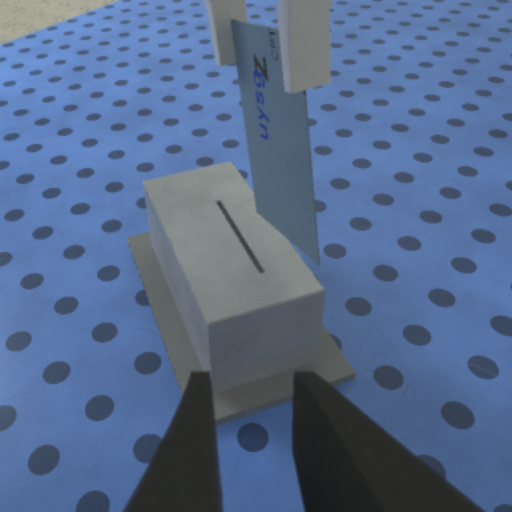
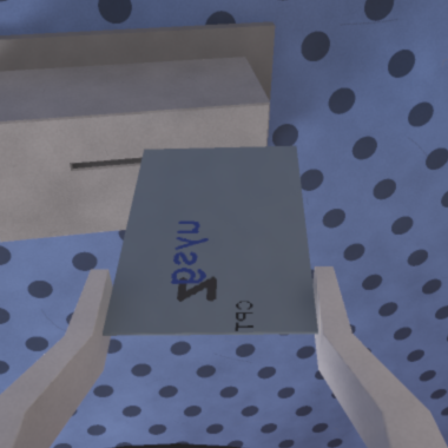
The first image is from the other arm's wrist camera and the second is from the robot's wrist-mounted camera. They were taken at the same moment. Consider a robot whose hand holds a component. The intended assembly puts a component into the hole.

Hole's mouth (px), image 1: x=238, y=233
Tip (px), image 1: x=285, y=236
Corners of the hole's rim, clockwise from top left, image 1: x=216, y=201, x=220, y=200, x=265, y=270, x=260, y=272
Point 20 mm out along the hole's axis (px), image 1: x=238, y=198
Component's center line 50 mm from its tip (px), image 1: x=272, y=122
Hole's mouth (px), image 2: x=146, y=160
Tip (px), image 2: x=219, y=148
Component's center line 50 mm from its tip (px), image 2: x=214, y=240
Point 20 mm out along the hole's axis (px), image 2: x=151, y=189
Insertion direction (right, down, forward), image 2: [-0.18, -0.66, 0.73]
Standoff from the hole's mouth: 15 mm
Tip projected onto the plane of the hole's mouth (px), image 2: x=213, y=129
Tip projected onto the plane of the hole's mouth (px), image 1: x=283, y=262

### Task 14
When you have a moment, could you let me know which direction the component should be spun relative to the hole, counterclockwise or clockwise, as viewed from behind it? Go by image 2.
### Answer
Clockwise

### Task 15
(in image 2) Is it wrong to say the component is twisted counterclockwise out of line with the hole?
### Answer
No

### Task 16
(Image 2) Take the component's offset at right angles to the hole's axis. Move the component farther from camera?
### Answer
Yes

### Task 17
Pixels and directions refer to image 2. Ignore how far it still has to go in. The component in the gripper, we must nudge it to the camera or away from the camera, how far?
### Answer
Away from the camera, 6 mm.

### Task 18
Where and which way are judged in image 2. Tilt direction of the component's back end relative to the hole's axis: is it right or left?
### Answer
Left

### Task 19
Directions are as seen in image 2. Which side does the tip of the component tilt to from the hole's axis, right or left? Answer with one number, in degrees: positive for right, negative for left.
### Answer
+12.1

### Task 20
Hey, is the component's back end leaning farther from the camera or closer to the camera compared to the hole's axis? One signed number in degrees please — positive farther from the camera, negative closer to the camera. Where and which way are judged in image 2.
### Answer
+0.5

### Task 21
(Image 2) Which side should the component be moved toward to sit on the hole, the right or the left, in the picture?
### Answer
left

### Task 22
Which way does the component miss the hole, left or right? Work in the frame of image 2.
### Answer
right

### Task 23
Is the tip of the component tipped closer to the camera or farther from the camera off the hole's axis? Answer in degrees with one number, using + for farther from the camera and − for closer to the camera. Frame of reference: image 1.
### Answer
-9.7

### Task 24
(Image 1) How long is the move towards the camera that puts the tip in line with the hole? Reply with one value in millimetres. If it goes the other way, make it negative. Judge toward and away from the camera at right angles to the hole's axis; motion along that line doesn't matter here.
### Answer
-19

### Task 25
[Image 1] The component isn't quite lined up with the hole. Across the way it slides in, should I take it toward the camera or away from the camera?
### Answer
away
